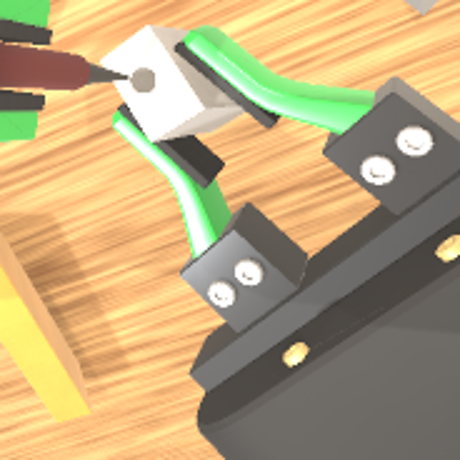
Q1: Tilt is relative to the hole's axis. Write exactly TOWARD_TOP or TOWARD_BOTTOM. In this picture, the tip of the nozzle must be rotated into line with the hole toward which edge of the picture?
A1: TOWARD_TOP

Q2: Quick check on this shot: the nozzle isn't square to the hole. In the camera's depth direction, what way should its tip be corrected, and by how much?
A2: Toward the camera, 5.2°

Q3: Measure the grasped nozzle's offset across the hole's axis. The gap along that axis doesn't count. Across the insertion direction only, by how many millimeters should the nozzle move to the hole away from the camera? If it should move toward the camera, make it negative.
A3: -2 mm

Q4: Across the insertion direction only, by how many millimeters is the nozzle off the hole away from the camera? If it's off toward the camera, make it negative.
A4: +2 mm

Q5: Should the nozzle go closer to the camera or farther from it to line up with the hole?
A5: Closer
